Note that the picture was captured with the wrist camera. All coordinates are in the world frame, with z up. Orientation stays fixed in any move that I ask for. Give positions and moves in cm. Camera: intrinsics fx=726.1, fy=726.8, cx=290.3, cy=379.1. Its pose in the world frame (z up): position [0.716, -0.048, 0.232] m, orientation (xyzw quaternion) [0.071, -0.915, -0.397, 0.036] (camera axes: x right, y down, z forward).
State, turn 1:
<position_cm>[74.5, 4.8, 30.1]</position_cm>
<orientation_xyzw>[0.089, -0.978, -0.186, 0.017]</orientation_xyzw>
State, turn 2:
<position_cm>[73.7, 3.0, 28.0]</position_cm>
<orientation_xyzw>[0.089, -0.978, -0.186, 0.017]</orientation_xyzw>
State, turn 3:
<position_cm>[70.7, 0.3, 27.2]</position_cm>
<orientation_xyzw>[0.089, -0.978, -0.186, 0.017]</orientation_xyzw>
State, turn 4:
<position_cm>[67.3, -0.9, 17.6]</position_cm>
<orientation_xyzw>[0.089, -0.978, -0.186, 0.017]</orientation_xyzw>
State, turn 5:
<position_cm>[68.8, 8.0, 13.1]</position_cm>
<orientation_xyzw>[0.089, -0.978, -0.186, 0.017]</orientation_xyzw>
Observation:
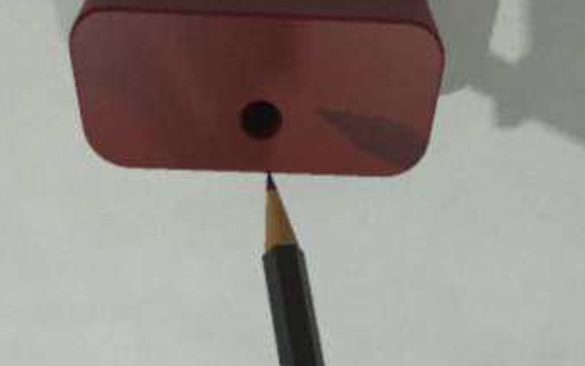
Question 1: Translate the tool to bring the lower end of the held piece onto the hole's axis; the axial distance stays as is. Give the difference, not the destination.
[0.3, -0.1, 0.0]
